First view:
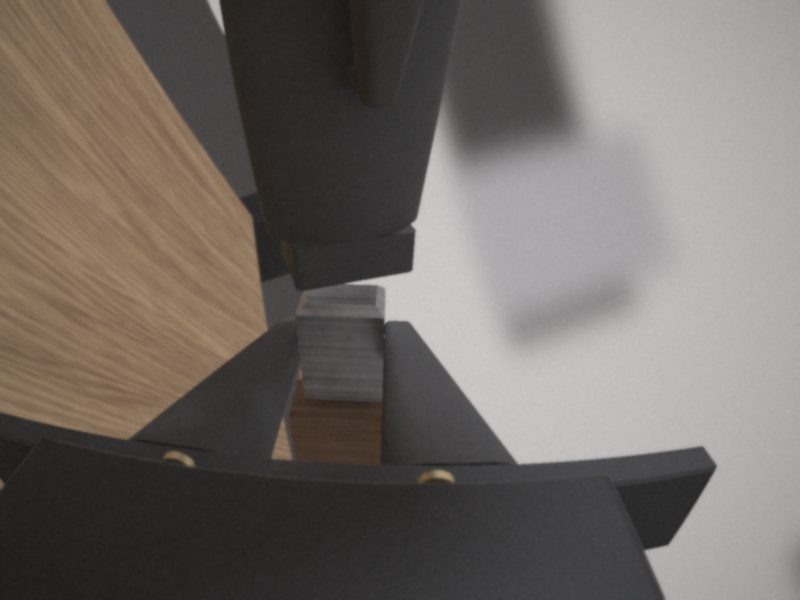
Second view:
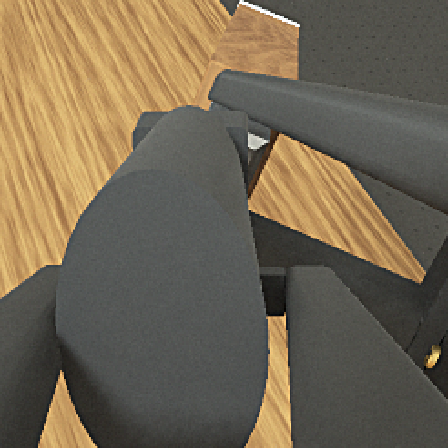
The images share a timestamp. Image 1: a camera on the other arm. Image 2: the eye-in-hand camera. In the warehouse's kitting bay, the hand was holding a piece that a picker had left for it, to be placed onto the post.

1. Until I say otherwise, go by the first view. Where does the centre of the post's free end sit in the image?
(342, 293)

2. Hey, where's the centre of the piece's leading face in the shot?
(344, 260)

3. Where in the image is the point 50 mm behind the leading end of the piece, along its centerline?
(345, 32)

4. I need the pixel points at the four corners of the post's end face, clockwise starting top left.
(311, 282), (377, 284), (375, 305), (304, 303)

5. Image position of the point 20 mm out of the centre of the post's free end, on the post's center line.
(340, 211)

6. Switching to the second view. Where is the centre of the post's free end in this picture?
(217, 176)

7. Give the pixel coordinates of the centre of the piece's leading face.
(195, 178)

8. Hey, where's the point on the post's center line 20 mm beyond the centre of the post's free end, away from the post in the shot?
(206, 217)

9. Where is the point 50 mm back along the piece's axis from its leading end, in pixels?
(168, 316)

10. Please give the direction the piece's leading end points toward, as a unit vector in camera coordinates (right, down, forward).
[-0.01, -0.44, 0.90]

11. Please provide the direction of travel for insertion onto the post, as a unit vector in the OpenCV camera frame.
[0.04, -0.43, 0.90]

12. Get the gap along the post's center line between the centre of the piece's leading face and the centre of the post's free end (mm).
6.4 mm

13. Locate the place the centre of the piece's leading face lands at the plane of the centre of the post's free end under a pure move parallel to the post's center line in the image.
(199, 167)

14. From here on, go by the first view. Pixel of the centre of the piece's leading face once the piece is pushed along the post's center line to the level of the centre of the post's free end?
(345, 284)

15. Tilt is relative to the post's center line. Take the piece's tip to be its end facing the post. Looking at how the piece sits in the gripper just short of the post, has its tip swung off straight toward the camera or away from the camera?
Its tip has swung 3° away from the camera.

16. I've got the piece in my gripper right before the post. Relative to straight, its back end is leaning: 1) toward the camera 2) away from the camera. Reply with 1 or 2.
1

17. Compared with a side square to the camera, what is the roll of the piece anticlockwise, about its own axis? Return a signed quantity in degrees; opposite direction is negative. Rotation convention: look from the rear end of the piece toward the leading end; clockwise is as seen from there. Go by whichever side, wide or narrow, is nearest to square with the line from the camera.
16

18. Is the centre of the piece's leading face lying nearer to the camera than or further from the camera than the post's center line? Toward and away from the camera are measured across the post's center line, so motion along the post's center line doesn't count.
further

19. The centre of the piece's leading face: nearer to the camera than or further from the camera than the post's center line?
further

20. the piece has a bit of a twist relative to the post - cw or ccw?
ccw

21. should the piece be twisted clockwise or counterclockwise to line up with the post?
clockwise

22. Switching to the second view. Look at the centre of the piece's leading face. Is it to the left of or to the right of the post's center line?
left

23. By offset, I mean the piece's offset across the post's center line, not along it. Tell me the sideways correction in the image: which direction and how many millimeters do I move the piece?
Right, 4.0 mm
